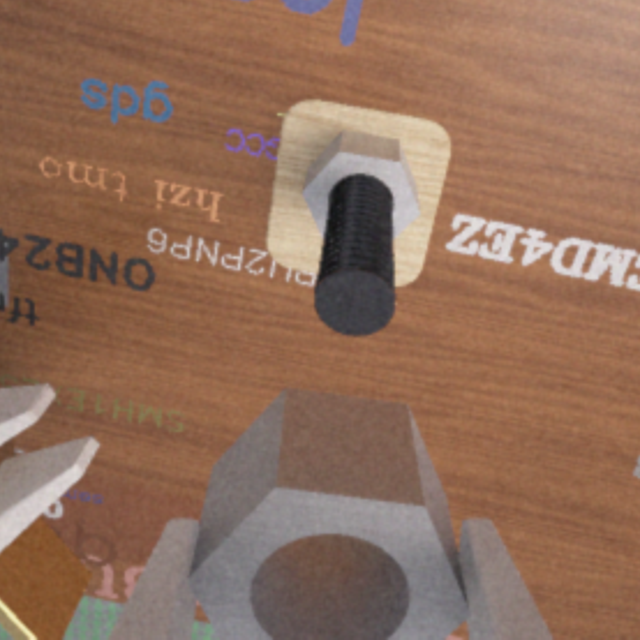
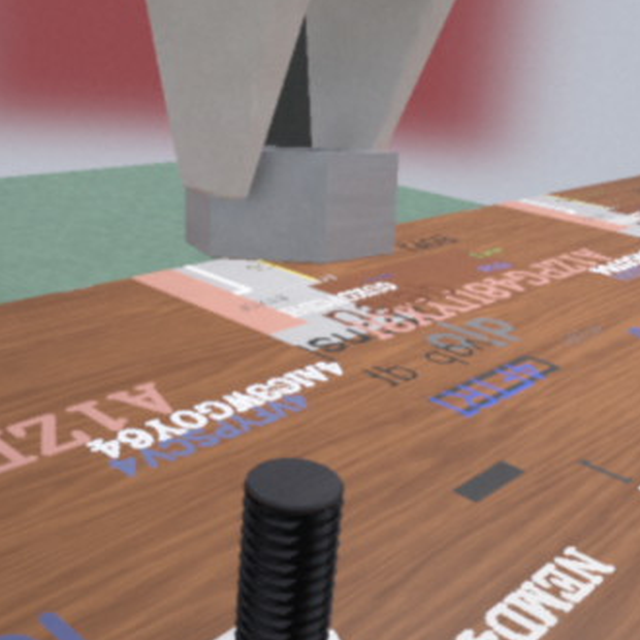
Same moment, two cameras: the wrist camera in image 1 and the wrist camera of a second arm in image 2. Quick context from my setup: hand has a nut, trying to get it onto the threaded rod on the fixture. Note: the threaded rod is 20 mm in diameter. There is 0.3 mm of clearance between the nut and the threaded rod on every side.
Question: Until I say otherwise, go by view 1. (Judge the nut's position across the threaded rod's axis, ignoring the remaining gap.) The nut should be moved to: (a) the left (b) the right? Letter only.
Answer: b
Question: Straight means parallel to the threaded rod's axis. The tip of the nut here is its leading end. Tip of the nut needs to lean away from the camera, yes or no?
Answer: No
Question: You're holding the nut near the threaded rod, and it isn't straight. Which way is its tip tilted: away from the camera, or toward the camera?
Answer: away
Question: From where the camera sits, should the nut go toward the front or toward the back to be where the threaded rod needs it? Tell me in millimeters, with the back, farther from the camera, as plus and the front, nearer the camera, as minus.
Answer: +4 mm
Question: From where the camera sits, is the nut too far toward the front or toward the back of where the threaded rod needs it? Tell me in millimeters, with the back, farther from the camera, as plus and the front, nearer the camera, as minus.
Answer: -4 mm
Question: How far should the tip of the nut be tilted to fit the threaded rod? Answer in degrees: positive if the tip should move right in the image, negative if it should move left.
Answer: +4°
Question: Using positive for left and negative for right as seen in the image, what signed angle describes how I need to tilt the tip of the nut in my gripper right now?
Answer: -4°
